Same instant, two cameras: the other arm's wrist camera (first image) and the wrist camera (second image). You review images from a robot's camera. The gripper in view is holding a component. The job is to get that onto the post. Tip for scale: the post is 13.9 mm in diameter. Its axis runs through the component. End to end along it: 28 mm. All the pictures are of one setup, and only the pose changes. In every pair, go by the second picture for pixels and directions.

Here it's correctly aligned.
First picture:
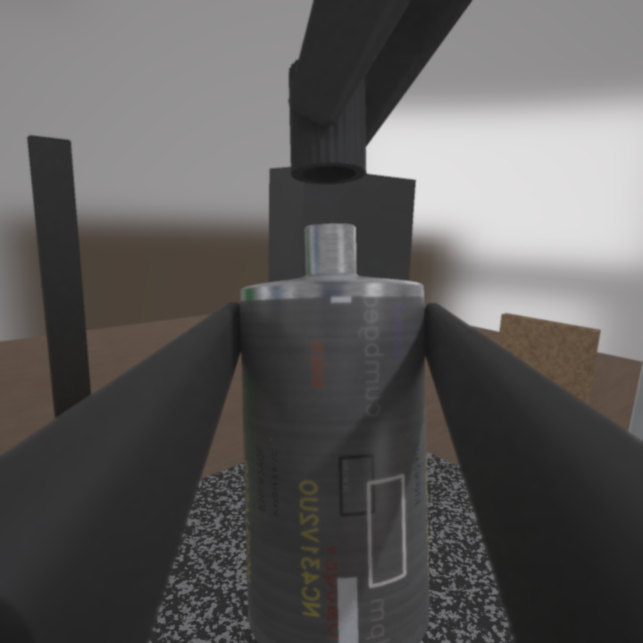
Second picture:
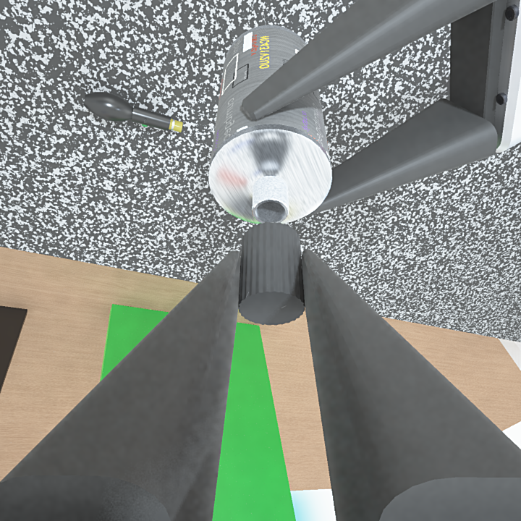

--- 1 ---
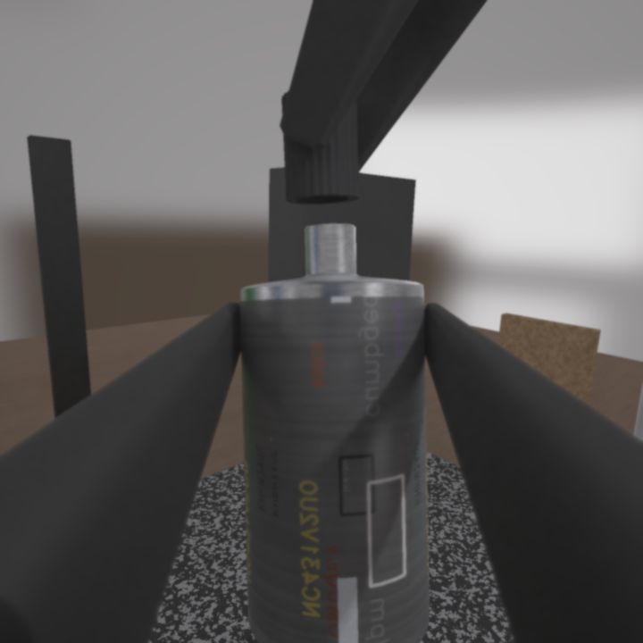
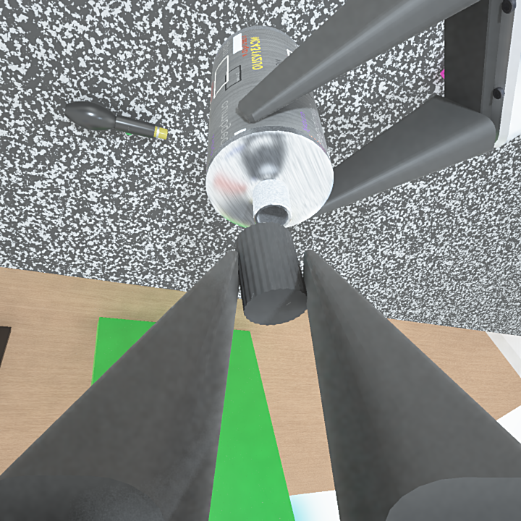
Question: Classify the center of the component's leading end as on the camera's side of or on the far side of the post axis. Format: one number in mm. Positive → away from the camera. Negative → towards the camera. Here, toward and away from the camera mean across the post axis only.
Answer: 3
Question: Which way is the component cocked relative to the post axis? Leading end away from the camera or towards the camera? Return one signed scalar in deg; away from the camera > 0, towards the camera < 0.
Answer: 1
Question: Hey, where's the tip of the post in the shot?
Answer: (272, 217)
